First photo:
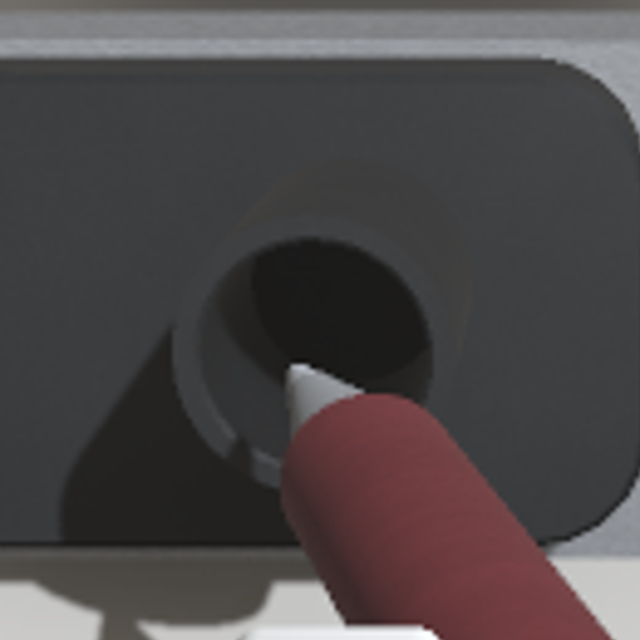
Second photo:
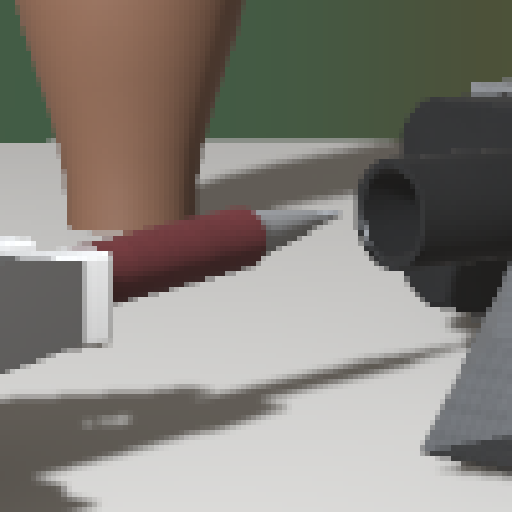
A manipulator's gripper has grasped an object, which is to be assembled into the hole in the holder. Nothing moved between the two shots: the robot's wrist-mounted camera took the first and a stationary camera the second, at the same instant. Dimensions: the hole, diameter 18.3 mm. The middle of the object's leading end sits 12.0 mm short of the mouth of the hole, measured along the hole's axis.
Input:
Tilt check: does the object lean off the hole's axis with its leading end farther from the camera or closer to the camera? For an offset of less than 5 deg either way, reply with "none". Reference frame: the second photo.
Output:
Farther
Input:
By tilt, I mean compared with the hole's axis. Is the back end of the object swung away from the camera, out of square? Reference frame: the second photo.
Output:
No
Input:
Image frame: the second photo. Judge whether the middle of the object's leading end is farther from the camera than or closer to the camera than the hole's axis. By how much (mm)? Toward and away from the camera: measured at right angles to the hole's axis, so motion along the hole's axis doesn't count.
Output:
Closer, 0.1 mm
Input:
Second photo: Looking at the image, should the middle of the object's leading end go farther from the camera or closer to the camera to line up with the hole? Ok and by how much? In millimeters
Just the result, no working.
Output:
Farther, 0.1 mm
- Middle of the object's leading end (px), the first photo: (296, 370)
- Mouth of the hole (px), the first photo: (313, 357)
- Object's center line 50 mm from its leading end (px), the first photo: (441, 588)
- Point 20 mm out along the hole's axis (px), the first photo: (286, 410)
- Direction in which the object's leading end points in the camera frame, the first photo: [-0.28, -0.36, 0.89]
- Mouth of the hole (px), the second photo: (390, 214)
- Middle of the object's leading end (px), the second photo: (339, 212)
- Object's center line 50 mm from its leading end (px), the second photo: (163, 257)
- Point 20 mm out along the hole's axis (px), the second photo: (305, 223)
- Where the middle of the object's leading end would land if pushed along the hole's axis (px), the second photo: (389, 208)
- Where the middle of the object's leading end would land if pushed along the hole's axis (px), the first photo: (312, 340)
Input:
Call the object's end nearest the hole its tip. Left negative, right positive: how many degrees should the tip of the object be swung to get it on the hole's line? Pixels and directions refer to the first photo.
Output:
15°
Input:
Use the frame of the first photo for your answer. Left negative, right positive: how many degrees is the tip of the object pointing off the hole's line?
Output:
-15°
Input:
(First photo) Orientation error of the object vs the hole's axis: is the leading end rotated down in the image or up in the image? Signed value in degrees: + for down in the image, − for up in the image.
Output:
-4
